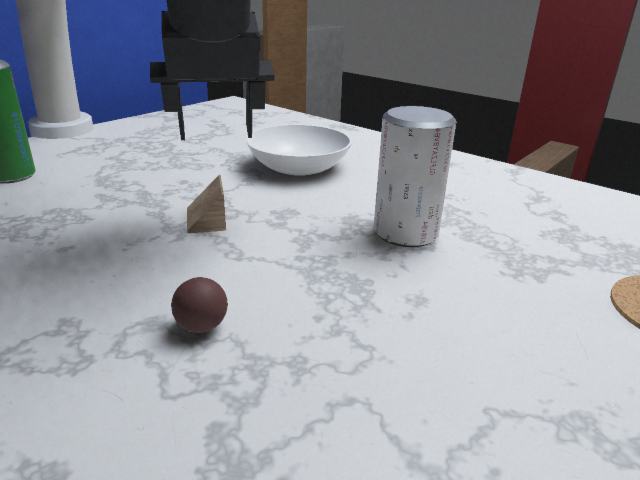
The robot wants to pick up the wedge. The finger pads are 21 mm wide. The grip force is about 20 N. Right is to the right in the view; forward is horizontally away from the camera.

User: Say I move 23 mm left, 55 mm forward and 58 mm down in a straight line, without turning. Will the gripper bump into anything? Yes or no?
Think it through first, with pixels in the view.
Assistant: Path of the gripper's tip: (216, 132) to (208, 168)
Height above the table: 88 mm to 30 mm
Nothing is in the way.
Answer: No
